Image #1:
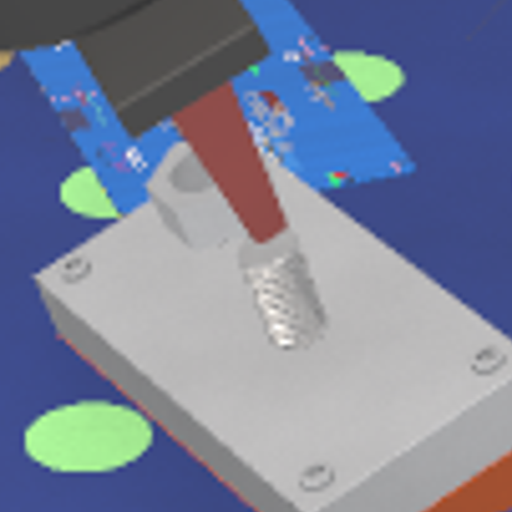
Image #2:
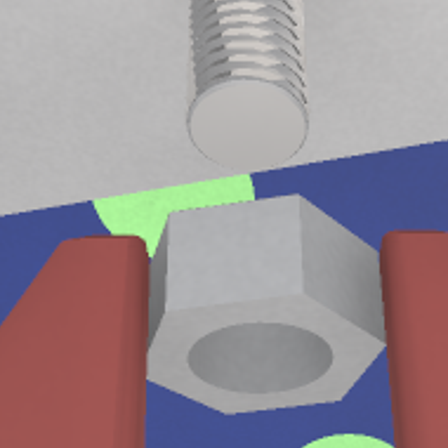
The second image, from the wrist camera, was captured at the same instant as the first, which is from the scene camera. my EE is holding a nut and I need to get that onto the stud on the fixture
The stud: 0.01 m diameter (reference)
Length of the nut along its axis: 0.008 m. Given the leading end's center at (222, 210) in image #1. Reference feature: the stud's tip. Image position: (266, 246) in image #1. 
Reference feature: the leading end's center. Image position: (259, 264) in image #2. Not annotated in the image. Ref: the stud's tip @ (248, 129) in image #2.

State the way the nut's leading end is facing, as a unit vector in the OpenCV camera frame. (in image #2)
[-0.06, -0.87, 0.49]
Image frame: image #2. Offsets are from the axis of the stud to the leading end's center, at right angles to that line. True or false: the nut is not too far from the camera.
False
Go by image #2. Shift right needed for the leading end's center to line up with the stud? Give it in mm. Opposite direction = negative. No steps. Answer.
-0.7
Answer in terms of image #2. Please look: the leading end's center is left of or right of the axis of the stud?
right
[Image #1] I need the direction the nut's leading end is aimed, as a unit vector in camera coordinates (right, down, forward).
[0.34, 0.60, 0.73]
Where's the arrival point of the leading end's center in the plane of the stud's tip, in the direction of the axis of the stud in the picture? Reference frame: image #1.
(242, 260)
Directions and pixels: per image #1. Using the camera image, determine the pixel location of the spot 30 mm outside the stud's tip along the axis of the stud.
(208, 92)
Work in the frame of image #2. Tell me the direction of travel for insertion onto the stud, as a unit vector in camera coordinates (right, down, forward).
[-0.07, -0.84, 0.54]
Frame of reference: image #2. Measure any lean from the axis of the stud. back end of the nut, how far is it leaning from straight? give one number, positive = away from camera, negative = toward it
+3°
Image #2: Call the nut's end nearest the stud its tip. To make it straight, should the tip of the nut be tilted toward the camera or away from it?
The tip should be tilted 3° away from the camera.
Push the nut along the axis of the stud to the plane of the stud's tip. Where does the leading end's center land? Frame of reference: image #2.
(257, 169)
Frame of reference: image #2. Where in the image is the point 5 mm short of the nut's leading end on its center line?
(260, 319)
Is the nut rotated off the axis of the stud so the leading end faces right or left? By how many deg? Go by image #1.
right, 3 deg
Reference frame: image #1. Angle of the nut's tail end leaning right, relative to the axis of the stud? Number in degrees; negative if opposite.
-3
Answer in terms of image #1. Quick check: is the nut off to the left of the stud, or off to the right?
It's off to the left.
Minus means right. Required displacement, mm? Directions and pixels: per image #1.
-4.3 mm
